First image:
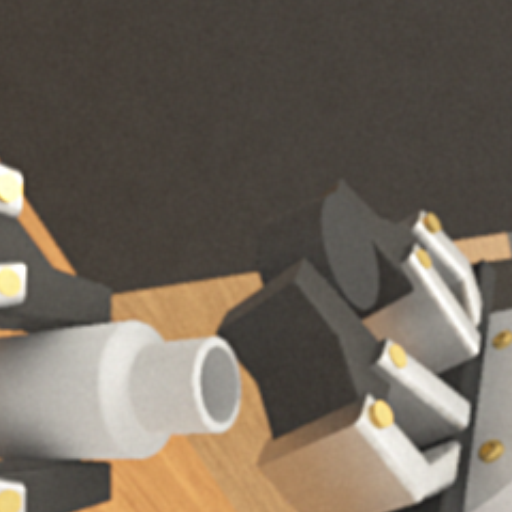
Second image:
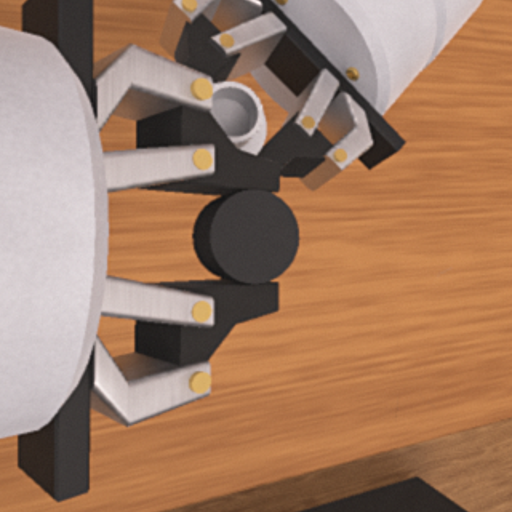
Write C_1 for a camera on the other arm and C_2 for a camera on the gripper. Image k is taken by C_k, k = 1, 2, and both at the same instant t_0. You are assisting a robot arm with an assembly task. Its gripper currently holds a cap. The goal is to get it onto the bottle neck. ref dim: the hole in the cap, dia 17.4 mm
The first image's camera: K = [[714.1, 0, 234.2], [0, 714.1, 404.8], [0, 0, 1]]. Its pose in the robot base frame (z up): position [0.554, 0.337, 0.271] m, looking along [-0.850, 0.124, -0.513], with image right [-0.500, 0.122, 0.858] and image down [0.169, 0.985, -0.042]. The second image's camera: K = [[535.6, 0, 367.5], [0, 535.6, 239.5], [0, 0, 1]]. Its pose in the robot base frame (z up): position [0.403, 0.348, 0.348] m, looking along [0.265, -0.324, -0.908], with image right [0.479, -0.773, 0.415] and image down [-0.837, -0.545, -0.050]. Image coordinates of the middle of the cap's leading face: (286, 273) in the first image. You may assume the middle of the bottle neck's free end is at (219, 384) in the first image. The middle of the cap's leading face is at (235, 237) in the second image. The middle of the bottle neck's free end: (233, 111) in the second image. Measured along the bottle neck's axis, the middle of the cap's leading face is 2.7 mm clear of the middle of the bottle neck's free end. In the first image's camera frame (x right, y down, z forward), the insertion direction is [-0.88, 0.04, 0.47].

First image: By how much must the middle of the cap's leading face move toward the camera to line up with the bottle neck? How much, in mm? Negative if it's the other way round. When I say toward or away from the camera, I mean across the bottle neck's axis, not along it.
27

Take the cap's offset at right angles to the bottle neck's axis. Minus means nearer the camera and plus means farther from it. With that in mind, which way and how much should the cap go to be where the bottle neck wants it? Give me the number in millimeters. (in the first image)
-27 mm

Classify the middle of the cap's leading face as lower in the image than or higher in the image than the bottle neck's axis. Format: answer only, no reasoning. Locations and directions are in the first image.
higher

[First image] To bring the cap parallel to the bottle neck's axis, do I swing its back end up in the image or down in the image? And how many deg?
down, 10°

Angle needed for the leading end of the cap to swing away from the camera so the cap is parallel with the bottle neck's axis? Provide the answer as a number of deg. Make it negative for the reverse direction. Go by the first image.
-6

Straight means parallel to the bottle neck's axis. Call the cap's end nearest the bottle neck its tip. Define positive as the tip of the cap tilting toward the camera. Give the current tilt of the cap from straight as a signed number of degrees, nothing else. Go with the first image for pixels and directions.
-6

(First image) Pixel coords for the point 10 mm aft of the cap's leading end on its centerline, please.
(331, 258)

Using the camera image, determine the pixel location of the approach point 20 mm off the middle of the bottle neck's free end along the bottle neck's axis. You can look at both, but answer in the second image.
(246, 91)

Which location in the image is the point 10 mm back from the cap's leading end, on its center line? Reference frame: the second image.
(250, 236)

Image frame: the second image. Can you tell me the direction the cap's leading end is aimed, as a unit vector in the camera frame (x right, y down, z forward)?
[-0.56, 0.01, 0.83]

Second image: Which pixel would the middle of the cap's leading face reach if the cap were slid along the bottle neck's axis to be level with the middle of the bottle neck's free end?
(234, 237)

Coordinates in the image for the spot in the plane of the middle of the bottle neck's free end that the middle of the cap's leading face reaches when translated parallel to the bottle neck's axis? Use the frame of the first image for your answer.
(274, 275)
